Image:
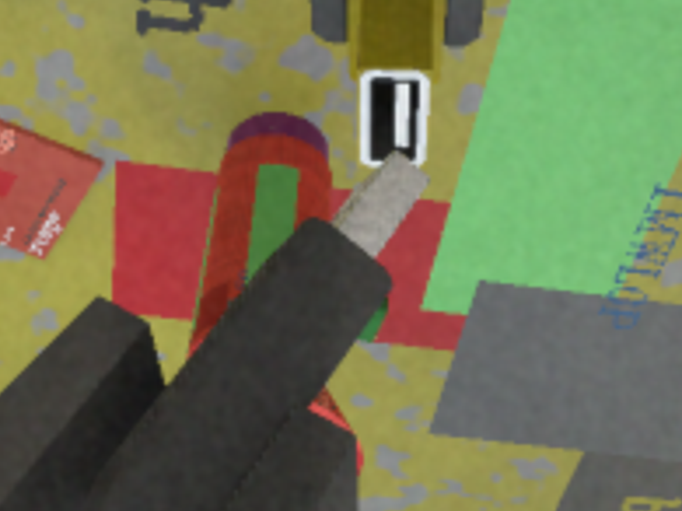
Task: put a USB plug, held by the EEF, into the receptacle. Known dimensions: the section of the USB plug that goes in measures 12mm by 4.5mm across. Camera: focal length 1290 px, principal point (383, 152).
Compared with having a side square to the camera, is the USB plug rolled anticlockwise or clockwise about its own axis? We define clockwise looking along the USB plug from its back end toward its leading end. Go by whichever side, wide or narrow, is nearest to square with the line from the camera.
clockwise
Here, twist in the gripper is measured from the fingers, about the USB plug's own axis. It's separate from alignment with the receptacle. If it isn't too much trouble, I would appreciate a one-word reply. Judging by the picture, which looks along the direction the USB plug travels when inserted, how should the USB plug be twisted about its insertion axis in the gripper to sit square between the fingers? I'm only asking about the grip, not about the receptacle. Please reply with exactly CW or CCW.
CCW
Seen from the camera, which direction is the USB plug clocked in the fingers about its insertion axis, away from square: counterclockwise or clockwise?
clockwise
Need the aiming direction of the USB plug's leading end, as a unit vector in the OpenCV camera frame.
[0.51, -0.67, 0.55]
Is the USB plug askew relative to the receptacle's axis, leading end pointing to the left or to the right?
right
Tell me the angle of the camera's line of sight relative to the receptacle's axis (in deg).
46.3
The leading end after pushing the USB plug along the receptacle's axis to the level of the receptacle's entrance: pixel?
(393, 110)
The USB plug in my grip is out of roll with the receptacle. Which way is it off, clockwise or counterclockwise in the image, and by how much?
Clockwise, by 26.4°.
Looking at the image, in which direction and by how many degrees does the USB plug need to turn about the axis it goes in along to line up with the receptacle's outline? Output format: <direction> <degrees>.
counterclockwise 26.4
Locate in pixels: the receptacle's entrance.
(393, 120)
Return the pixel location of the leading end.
(390, 186)
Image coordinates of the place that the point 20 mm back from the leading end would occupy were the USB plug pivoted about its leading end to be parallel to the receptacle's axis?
(385, 356)
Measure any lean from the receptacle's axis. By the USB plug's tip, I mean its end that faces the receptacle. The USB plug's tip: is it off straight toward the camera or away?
Toward, by 3.5°.
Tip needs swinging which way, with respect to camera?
Away from the camera.
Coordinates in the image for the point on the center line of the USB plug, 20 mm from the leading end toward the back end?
(279, 336)
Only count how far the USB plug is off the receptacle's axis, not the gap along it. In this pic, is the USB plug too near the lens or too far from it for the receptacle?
Too near
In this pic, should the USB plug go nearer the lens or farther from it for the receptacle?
Farther
